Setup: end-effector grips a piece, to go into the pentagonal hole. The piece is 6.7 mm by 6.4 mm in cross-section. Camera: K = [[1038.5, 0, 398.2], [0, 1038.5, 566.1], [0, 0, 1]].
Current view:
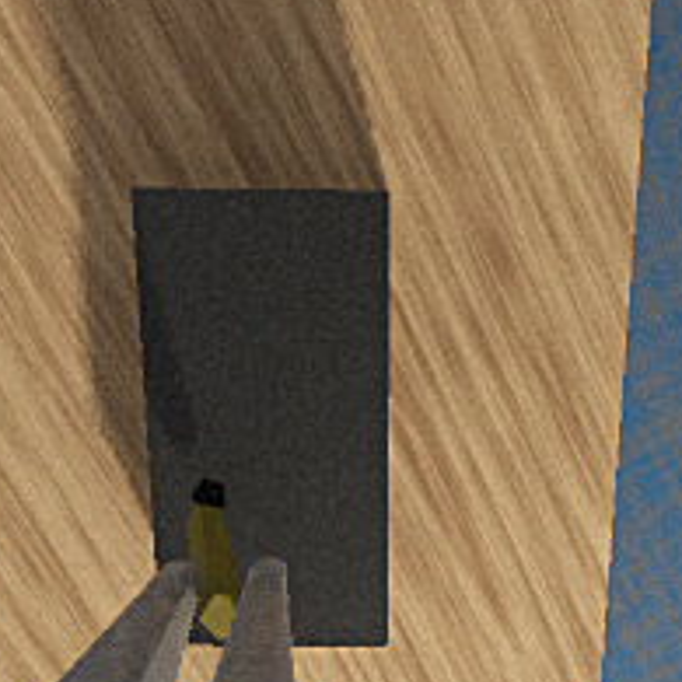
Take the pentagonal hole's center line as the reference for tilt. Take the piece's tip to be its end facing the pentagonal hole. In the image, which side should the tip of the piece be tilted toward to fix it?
Right
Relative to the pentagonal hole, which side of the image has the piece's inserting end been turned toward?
Left
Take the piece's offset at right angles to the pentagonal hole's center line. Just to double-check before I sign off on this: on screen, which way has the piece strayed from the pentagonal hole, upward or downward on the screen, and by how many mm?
Downward, 2.7 mm
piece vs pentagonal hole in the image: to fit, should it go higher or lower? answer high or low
high
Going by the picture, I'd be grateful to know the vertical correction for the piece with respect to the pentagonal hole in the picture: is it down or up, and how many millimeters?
Up, 2.7 mm
